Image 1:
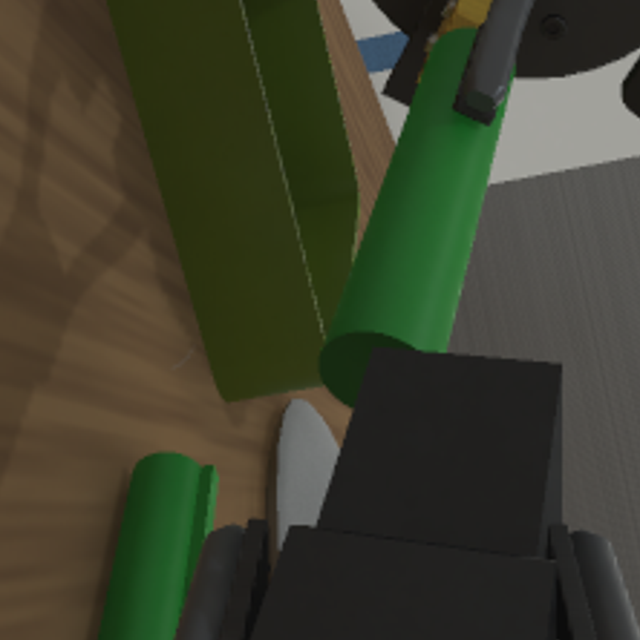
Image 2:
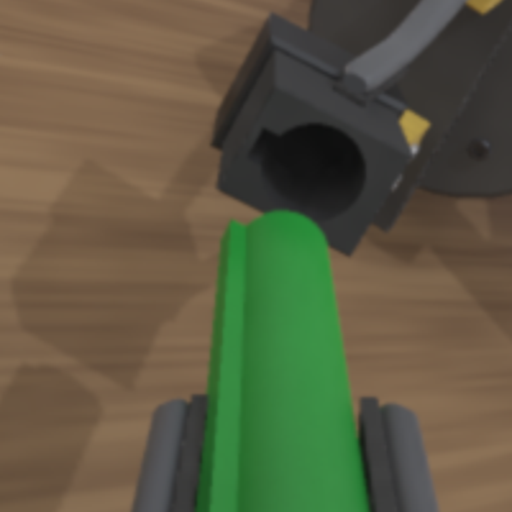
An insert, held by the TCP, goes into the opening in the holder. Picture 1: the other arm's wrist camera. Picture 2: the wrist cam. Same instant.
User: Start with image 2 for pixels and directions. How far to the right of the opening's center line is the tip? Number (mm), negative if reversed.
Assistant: -4.9

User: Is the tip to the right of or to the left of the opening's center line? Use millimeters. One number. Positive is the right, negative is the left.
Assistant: -4.9

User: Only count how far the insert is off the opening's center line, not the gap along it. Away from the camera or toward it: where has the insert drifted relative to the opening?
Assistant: Away from it

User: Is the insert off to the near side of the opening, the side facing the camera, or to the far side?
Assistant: far

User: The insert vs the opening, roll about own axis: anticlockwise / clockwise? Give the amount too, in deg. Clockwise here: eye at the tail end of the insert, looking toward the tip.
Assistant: anticlockwise, 1.9 degrees
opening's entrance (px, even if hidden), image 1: (472,431)
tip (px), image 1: (376,376)
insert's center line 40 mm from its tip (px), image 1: (445,150)
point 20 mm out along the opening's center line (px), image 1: (500,293)
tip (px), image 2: (281,254)
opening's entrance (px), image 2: (313,173)
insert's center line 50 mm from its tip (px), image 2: (293,497)
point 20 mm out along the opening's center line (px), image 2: (320,230)
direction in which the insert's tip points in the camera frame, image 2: [0.06, -0.29, 0.95]
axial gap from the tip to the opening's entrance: 5.3 mm
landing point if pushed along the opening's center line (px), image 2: (281,238)
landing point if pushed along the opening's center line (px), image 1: (364,415)
